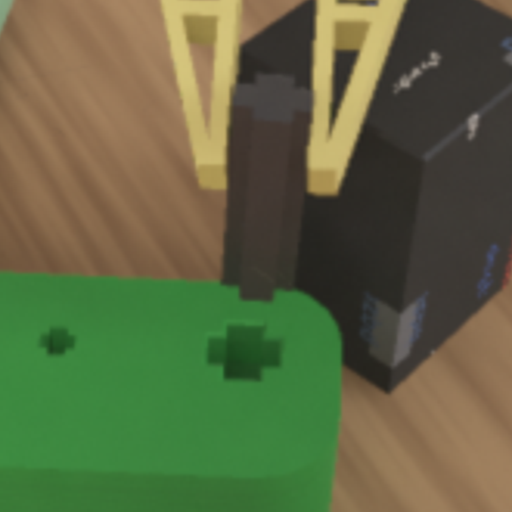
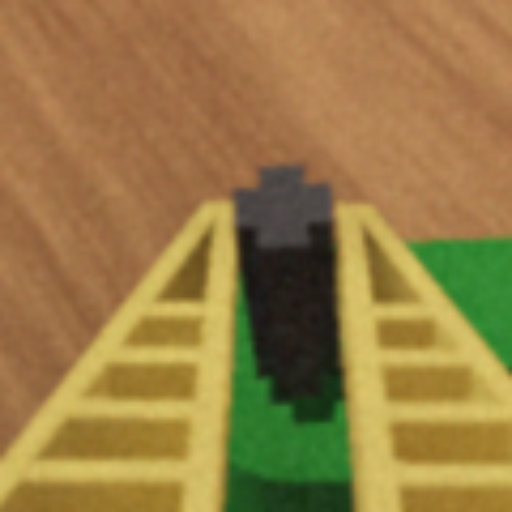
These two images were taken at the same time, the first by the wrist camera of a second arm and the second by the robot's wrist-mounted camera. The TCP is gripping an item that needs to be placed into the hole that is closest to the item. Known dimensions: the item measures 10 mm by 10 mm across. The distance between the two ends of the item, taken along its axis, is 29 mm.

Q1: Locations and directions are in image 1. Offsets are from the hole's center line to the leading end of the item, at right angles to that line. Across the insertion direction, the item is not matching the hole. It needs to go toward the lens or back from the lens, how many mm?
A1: Toward the lens, 4 mm.
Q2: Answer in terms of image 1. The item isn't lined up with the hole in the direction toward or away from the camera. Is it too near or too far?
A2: Too far
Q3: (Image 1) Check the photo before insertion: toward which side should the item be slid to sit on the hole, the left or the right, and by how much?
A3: The left, 2 mm
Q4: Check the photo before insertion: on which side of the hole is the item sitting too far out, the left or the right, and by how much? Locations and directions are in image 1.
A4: The right, 2 mm
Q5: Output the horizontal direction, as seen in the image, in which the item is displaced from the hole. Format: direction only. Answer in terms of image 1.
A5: right
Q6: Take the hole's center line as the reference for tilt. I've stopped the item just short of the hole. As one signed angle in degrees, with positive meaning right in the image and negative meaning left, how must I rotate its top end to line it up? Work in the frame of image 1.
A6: -3°
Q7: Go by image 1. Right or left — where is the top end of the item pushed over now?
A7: It is pushed over to the right.
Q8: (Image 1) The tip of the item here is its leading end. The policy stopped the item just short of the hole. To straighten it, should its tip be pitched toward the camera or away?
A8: Its tip should be pitched away from the camera.
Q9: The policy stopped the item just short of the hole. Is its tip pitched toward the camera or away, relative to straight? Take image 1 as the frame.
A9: Its tip is pitched toward the camera.
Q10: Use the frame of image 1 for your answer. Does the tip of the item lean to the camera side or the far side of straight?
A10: It leans to the camera side, by 5°.
